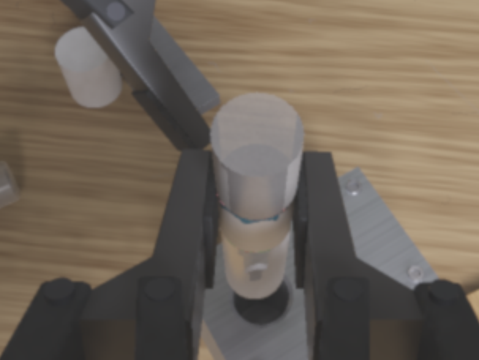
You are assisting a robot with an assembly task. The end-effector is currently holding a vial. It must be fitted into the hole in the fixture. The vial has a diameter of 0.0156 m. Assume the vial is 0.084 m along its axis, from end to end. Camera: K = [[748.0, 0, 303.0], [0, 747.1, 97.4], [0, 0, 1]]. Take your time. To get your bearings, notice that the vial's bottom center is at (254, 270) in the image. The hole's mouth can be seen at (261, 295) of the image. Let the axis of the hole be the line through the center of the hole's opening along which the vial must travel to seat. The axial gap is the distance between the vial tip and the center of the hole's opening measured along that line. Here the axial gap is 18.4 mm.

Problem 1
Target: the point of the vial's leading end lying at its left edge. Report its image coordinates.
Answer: (228, 271)
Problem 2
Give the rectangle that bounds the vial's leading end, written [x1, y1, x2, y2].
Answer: [228, 244, 281, 296]
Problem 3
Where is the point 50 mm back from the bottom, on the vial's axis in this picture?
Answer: (256, 204)
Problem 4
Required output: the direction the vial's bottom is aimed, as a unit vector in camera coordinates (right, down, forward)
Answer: [-0.06, 0.47, 0.88]
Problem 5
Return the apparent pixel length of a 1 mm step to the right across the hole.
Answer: 3.5
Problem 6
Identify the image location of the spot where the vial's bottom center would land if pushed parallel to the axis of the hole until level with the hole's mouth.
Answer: (255, 290)
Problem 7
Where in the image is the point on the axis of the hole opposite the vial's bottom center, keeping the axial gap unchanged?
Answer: (260, 275)
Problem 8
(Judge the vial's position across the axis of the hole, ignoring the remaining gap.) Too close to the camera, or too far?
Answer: Too far.
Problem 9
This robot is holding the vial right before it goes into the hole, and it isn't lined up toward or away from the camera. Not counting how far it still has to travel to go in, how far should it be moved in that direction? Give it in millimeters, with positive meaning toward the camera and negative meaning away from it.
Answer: +1 mm
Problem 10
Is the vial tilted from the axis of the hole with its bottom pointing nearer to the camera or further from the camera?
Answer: Further
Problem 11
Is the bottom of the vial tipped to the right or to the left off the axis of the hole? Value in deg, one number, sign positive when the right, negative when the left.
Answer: -1
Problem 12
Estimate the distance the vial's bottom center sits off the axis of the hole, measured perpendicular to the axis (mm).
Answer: 2 mm
